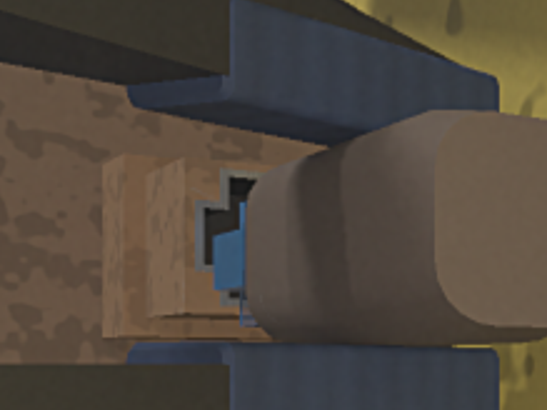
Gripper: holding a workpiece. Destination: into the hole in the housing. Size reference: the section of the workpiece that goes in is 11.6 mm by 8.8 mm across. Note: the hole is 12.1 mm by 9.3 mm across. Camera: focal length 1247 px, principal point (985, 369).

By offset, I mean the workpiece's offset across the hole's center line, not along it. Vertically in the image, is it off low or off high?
Low
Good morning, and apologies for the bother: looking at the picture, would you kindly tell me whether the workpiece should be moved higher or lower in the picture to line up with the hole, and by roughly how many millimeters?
Higher, by 3 mm
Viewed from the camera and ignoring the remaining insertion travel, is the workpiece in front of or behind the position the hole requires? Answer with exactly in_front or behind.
in_front
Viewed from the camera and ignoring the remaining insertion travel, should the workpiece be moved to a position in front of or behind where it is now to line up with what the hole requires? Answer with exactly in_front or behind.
behind
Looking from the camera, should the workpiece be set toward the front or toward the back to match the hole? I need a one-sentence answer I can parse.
It should be set toward the back.
